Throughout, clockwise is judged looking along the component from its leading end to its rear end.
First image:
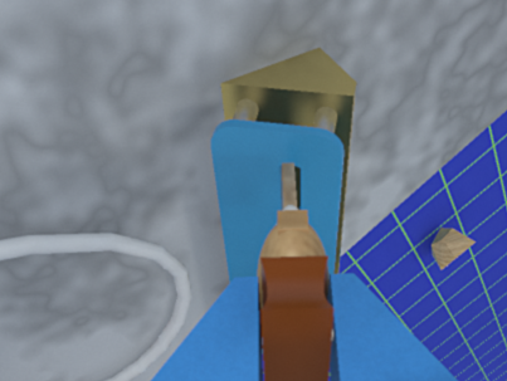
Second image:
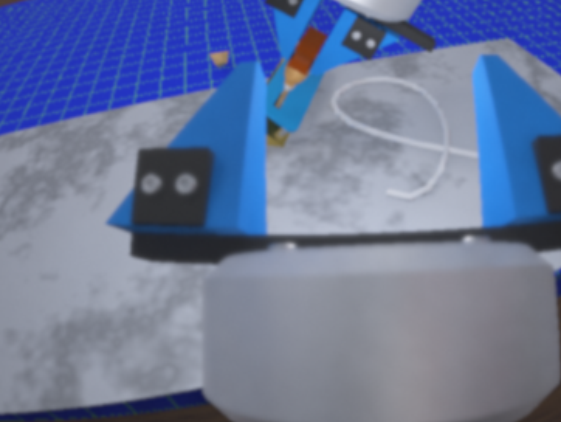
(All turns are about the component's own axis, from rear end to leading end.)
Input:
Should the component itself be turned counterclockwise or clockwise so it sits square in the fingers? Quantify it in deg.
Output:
1° clockwise
